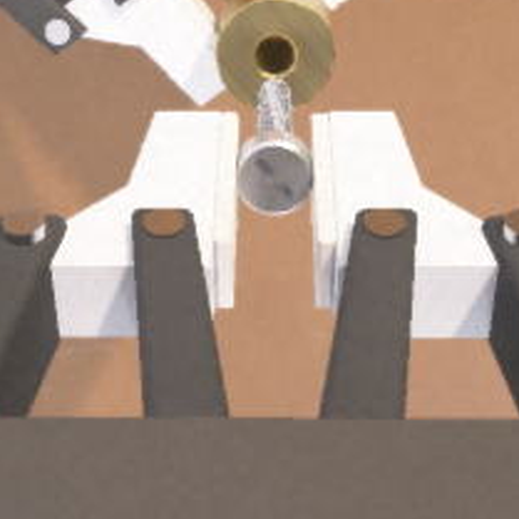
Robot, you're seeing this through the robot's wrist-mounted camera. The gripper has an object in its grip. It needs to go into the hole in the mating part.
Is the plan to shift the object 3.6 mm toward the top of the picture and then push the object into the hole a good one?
Yes. It's already straight, so go ahead.

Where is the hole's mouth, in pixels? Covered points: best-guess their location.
(274, 56)

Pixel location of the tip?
(274, 93)

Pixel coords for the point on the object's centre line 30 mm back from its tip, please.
(274, 155)

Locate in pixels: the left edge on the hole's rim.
(254, 56)

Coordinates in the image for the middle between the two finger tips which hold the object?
(274, 144)

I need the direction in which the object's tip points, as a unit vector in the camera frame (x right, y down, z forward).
[0.00, -0.23, 0.97]

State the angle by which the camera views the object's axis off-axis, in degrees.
15°

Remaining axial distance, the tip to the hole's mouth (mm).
Can't tell exactly when looking along the axis: probably 0 to 14 mm. A look from the side would settle it.

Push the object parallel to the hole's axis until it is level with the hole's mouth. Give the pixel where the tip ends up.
(274, 78)

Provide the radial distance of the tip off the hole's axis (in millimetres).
3.6 mm
